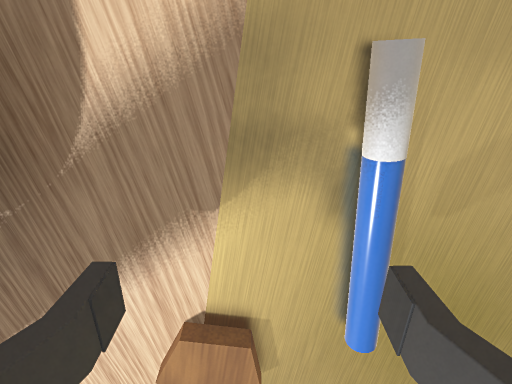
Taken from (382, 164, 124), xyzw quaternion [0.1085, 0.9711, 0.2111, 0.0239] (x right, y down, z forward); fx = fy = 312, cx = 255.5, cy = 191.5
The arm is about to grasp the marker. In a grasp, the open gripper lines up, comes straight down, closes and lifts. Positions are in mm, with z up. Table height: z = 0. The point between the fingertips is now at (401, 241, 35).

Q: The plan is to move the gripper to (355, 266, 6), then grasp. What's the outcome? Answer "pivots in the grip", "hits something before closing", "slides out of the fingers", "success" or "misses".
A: success
